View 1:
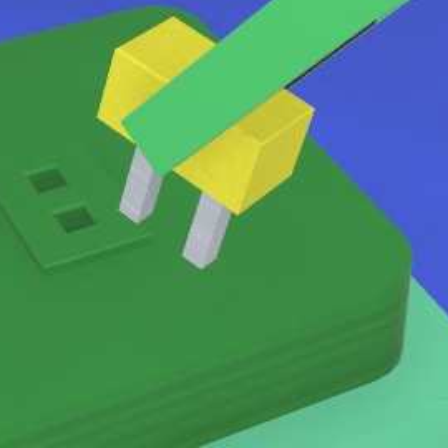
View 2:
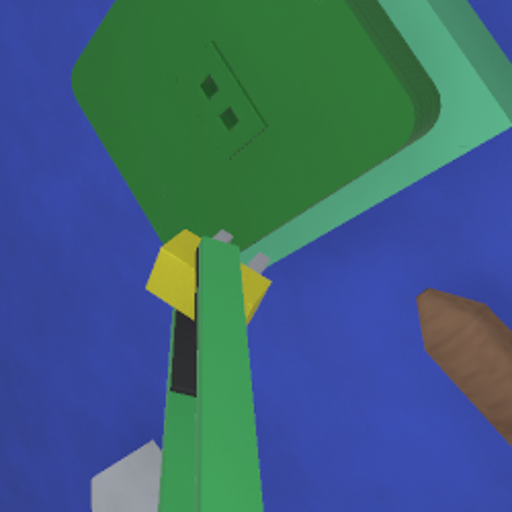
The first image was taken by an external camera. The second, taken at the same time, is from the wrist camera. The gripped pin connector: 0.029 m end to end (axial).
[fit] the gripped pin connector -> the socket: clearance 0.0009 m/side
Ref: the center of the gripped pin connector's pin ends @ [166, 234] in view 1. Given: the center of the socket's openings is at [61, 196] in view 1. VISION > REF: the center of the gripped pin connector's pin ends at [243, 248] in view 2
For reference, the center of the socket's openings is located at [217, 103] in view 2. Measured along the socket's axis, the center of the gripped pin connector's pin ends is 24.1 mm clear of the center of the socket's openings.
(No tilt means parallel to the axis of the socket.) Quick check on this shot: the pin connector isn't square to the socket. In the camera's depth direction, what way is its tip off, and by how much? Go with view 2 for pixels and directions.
Away from the camera, 12°
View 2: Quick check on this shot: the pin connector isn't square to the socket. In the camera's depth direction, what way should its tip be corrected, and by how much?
Toward the camera, 12°
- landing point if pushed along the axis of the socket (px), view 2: [289, 222]
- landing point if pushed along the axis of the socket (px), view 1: [166, 357]
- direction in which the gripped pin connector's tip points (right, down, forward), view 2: [0.44, -0.35, 0.83]
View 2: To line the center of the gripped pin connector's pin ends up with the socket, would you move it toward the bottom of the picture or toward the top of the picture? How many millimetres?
up, 42.5 mm
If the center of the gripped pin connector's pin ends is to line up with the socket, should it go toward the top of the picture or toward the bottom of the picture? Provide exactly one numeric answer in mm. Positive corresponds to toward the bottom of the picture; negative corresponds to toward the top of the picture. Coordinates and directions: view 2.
-42.5
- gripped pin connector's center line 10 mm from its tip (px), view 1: [182, 182]
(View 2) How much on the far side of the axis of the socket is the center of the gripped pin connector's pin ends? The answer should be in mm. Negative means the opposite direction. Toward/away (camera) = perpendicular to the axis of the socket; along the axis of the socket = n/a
-9.3
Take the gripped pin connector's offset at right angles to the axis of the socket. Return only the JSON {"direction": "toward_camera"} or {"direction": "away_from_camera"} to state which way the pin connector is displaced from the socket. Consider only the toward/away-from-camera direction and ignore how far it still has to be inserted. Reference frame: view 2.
{"direction": "toward_camera"}
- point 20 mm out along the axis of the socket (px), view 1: [57, 100]
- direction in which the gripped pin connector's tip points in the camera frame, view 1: [-0.25, 0.79, 0.57]
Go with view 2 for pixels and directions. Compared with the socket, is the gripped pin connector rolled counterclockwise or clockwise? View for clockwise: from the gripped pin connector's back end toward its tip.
counterclockwise
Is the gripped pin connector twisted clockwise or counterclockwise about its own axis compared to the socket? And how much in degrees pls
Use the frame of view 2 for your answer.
counterclockwise, 26°
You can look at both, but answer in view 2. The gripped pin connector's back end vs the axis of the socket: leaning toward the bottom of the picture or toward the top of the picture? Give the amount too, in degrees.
down, 6°
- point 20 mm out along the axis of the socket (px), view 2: [174, 113]
